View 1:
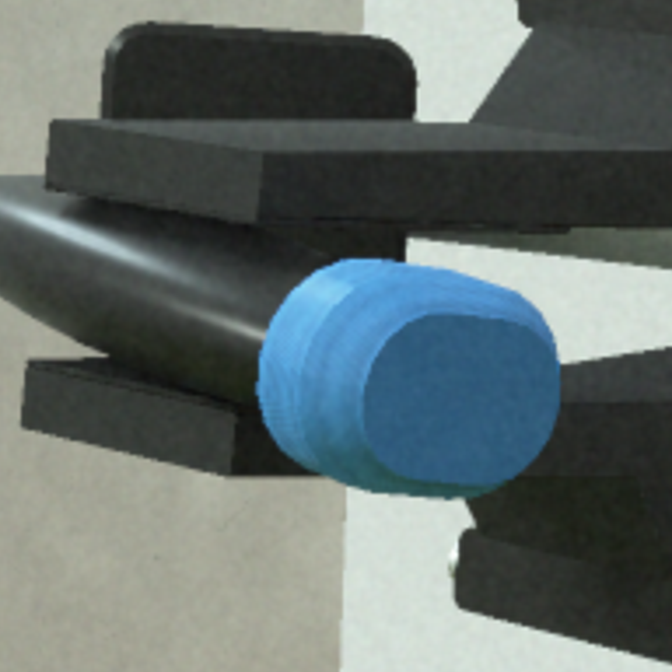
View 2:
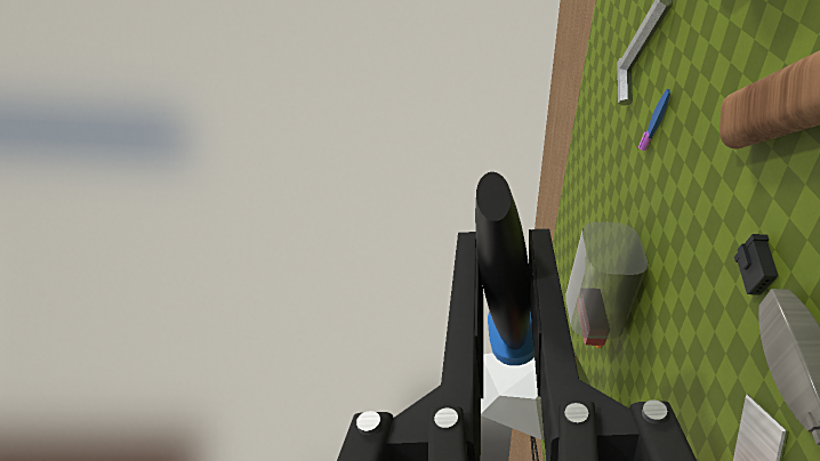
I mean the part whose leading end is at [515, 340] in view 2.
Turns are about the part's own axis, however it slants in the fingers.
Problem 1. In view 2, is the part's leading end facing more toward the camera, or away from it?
away

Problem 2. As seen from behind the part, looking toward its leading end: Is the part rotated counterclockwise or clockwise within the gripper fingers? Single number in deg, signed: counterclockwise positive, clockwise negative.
4

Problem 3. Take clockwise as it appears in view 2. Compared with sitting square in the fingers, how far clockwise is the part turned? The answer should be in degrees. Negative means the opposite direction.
-4

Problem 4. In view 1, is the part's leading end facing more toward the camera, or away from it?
toward
